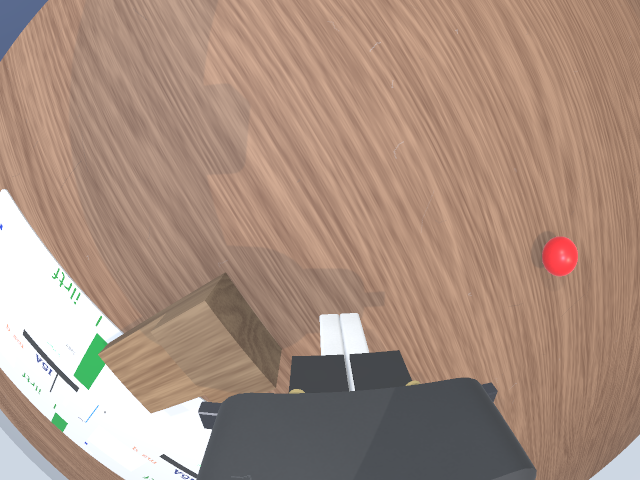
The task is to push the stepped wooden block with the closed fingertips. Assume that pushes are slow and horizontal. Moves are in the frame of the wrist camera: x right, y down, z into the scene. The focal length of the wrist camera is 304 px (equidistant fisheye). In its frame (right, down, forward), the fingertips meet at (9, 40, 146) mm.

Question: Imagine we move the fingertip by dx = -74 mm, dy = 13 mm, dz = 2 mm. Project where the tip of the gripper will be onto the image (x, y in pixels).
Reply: (198, 339)

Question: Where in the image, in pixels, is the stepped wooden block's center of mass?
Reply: (189, 354)

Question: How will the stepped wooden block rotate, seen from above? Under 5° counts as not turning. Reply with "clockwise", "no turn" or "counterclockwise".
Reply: counterclockwise

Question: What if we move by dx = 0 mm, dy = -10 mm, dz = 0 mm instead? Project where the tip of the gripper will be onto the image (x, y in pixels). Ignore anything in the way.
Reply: (339, 301)

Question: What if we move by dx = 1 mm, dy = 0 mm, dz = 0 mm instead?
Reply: (340, 321)

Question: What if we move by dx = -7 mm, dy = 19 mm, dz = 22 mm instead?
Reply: (323, 342)

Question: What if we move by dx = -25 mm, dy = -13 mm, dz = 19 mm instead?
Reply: (291, 289)

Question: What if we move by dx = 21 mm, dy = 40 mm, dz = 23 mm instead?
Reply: (371, 374)

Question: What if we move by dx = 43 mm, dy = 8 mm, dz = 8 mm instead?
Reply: (417, 329)

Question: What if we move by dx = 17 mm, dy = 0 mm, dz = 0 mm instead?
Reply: (373, 320)
